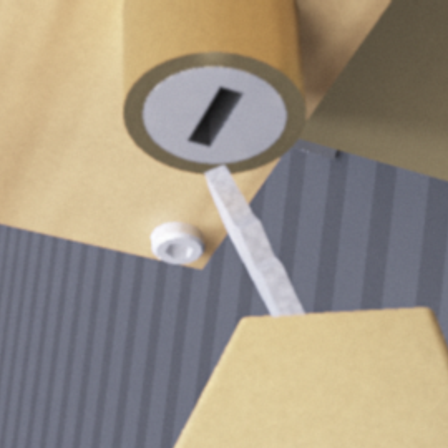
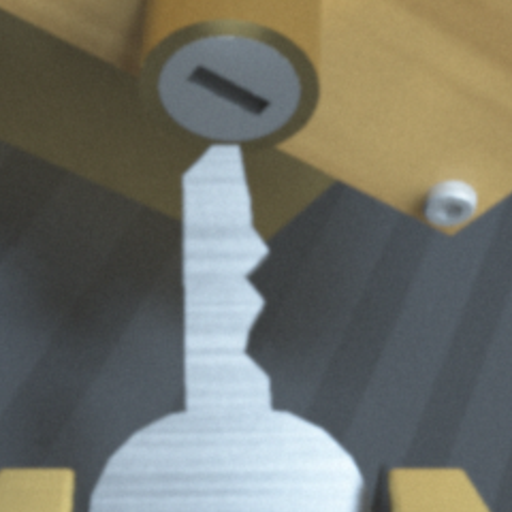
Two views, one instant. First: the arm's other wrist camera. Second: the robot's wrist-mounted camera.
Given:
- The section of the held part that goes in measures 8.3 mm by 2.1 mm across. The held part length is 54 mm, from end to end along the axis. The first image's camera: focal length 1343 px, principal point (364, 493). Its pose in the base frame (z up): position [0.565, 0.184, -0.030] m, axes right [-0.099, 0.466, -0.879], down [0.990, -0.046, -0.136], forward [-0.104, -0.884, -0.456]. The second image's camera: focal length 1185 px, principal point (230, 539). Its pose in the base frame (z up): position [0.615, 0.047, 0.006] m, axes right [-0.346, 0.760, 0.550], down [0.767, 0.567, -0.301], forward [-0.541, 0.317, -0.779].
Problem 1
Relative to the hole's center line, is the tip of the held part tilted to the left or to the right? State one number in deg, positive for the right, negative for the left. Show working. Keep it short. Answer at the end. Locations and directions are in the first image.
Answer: Tip at (217, 177)
10 mm back along its center line: (255, 248)
If it were straight, that would be at (220, 261)
The difference has a component of 35.0 px to the right
At about 10.52 px/mm, that's 35.0 / 10.52 = 3.3 mm
Its tail end leans asin(3.3 / 10) = 19° that way, so its tip points to the left
Final answer: -19
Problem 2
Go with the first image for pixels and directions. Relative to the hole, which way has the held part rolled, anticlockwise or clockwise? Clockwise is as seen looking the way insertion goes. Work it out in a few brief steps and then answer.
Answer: Across its tip, its midline runs from (207, 181) to (227, 173)
Matched to the hole, that would run from (208, 176) to (226, 177)
So it's rolled about 34° anticlockwise
Final answer: anticlockwise
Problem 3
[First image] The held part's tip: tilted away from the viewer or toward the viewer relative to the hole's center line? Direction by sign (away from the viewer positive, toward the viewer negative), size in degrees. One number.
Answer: 7
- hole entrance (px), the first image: (215, 117)
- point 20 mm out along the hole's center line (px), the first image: (221, 283)
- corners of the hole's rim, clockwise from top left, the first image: (220, 85), (244, 92), (210, 147), (186, 140)
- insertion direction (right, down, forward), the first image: [-0.08, -0.91, 0.42]
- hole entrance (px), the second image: (229, 91)
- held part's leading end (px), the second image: (225, 149)
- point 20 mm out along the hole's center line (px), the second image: (219, 253)
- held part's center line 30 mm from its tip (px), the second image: (229, 450)
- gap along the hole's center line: 7.5 mm
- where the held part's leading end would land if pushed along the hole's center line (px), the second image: (229, 91)
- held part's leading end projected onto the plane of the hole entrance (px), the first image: (215, 117)
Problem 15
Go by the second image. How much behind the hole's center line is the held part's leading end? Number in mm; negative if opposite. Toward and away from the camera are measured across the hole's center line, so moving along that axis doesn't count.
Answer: 0.0
